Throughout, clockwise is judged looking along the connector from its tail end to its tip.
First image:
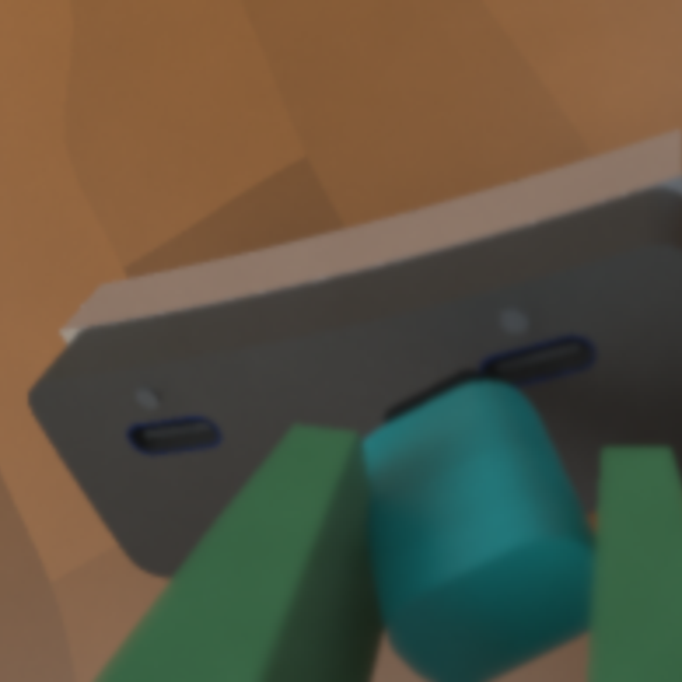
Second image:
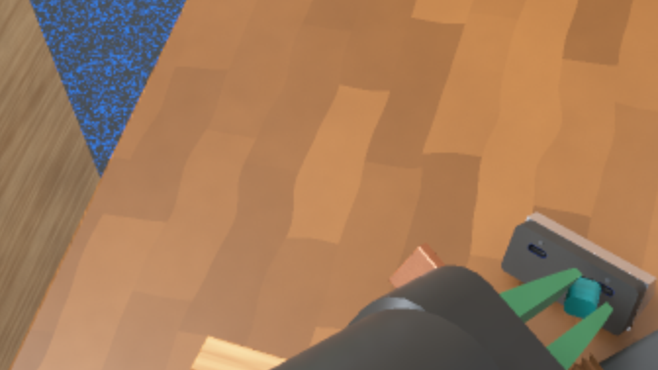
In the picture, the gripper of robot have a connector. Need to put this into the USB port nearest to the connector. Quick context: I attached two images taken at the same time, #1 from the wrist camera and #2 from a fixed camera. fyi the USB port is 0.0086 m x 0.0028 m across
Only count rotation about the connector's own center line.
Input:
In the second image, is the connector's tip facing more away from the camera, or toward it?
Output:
away

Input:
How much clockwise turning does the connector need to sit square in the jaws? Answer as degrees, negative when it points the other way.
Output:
28
